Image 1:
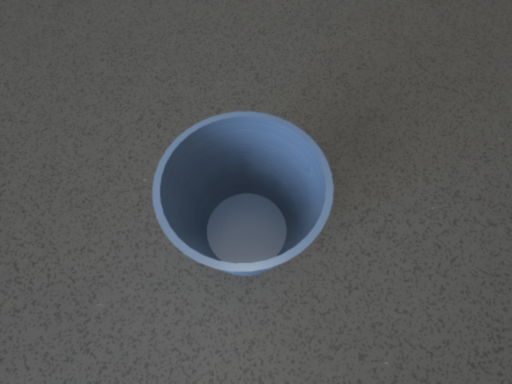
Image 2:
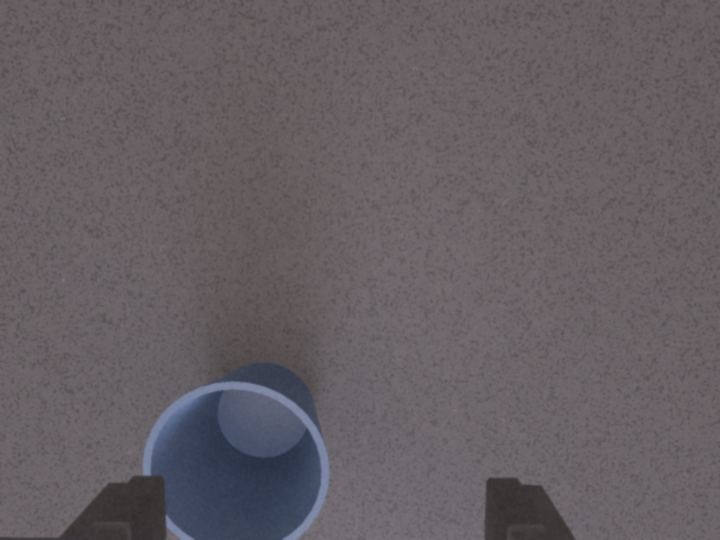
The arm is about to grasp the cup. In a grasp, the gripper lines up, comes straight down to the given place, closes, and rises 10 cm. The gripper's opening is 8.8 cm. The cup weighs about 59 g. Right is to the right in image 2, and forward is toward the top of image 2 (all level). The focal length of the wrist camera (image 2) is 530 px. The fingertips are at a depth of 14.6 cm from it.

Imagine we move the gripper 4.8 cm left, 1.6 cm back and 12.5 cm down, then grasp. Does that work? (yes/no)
yes

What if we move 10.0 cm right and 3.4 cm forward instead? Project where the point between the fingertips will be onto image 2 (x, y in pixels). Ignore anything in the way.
(699, 391)

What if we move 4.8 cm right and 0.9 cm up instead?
(508, 527)

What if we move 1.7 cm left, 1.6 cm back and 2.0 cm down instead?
(274, 520)
